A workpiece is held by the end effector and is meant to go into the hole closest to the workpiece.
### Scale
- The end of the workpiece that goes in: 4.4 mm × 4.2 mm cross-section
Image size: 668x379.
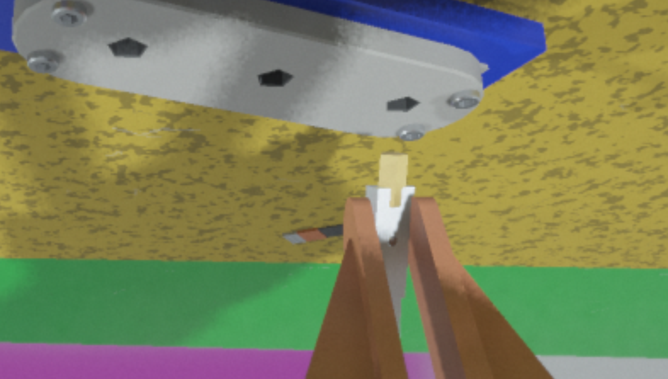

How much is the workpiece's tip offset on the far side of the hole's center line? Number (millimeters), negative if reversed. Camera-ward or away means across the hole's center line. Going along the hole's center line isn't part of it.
-1.4
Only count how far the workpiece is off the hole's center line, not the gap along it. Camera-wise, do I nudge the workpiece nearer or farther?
farther
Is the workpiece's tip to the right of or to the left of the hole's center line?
left
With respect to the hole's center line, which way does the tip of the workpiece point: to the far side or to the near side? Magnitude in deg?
near side, 30°
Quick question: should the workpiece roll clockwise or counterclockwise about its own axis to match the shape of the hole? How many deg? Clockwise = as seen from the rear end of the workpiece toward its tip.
Unclear from this view: somewhere between 6° clockwise and 21° counterclockwise. I'd look again from closer, or from another side.
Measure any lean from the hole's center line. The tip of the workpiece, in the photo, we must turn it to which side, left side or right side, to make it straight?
left
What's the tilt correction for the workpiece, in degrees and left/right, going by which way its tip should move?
10° left
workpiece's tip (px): (393, 153)
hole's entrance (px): (402, 104)
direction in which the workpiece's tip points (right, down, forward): [0.02, -0.97, -0.25]
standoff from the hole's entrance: 8.6 mm
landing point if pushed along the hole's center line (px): (388, 102)
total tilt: 31°
